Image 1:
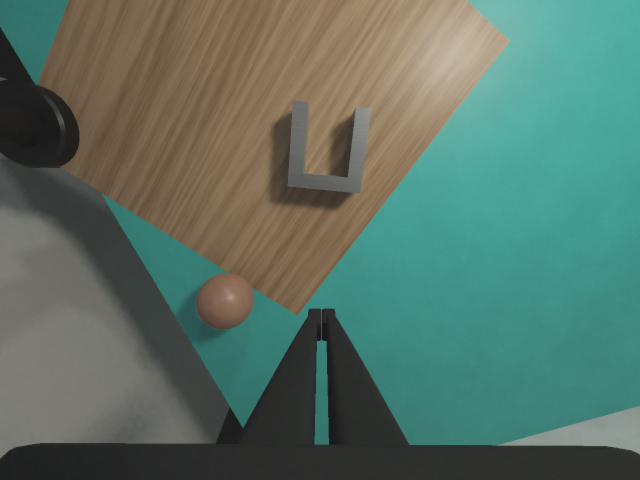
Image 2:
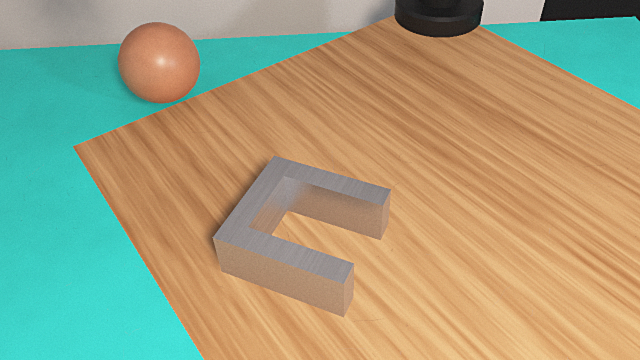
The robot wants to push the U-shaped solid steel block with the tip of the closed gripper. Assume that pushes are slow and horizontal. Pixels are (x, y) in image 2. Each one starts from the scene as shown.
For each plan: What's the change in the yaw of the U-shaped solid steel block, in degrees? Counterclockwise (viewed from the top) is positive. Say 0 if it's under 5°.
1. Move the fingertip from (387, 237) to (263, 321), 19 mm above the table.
-48
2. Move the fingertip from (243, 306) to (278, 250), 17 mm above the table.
0
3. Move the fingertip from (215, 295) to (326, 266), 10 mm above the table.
23
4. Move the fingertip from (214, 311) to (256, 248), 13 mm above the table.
-9
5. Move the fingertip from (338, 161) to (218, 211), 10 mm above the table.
38
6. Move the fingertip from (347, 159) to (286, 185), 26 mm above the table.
17
